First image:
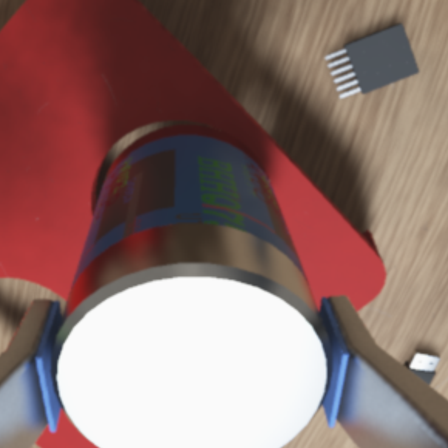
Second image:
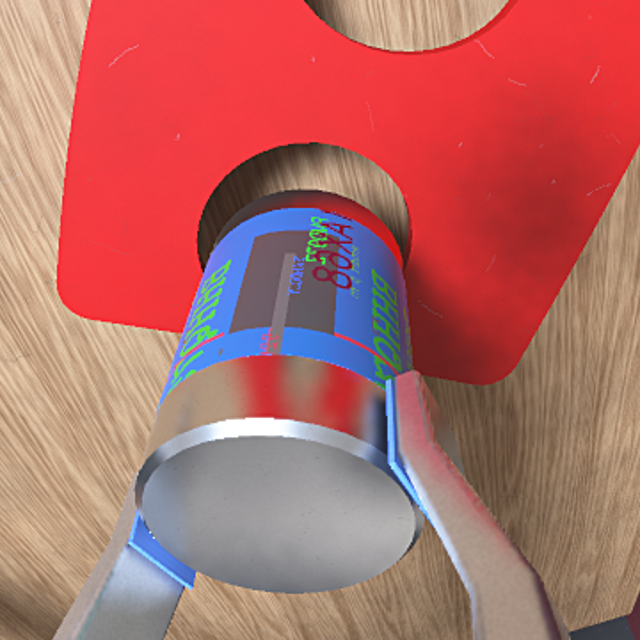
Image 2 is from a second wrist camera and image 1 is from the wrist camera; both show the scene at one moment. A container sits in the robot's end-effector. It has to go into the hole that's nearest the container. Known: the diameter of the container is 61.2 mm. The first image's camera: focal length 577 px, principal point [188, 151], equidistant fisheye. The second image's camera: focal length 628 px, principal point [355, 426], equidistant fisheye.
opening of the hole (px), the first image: [180, 211]
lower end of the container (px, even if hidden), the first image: [186, 204]
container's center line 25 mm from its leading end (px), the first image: [187, 237]
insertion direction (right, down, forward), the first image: [0.13, -0.29, 0.95]
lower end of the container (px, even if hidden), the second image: [306, 273]
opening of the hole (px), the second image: [305, 244]
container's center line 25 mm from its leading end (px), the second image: [300, 320]
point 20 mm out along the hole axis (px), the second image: [310, 275]
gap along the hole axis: 7 mm
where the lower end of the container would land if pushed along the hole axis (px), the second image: [305, 262]
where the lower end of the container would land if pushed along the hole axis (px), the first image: [189, 197]
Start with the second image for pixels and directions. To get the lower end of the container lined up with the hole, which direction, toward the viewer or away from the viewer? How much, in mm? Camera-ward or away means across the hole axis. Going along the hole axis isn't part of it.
6 mm toward
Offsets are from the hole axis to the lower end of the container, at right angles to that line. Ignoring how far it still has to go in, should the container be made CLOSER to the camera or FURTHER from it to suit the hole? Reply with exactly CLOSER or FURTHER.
CLOSER
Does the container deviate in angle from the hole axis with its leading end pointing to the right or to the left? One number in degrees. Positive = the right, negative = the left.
8
